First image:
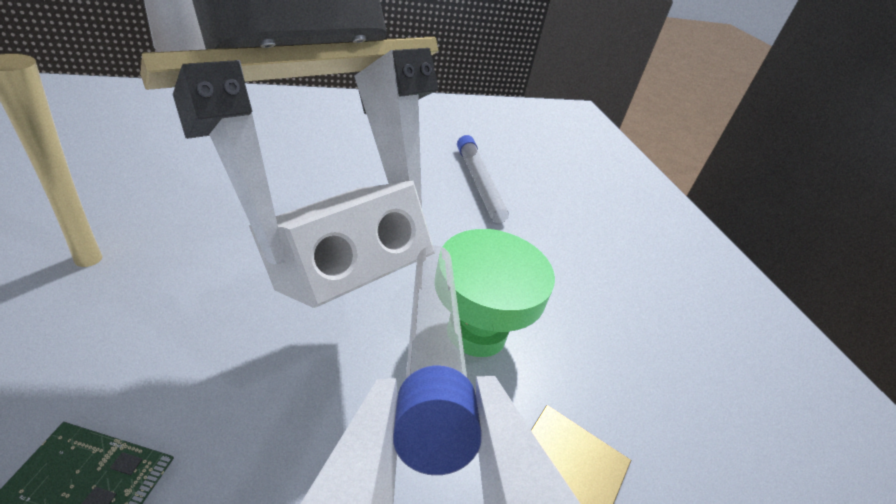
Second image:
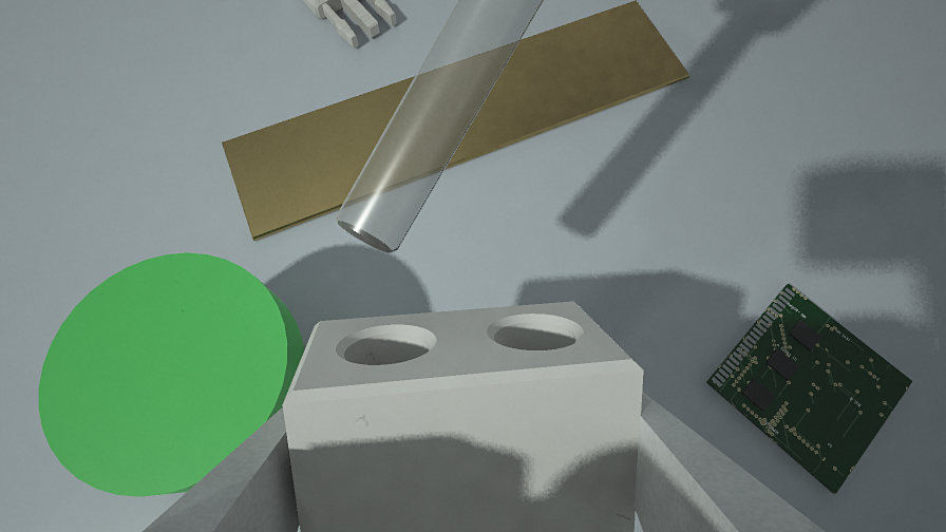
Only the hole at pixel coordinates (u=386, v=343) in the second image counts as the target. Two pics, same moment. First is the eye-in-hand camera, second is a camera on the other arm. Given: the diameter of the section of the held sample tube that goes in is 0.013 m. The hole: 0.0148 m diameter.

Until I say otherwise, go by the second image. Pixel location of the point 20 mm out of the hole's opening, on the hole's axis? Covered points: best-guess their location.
(377, 230)
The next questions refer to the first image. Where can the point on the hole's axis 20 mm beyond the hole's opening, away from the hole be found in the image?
(422, 232)
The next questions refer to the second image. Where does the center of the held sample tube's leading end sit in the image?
(365, 236)
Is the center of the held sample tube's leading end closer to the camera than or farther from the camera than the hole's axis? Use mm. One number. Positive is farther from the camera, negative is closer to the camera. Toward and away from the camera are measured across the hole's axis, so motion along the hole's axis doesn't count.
12.9
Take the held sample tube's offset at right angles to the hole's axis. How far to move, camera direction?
12.9 mm toward the camera.
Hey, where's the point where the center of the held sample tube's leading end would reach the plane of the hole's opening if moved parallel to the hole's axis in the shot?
(372, 318)
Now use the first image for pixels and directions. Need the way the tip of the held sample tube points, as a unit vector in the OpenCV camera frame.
[-0.03, -0.28, 0.96]
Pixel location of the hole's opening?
(396, 231)
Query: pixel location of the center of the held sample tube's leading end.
(434, 261)
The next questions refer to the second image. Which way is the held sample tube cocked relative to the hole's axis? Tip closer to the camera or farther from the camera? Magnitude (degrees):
0 degrees
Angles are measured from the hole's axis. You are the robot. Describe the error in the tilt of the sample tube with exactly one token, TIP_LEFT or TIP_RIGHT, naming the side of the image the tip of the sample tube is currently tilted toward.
TIP_LEFT
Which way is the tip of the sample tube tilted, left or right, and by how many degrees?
Left, 34 degrees
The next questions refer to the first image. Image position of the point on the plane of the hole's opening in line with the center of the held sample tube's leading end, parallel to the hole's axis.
(412, 258)
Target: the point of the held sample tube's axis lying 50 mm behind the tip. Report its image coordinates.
(435, 316)
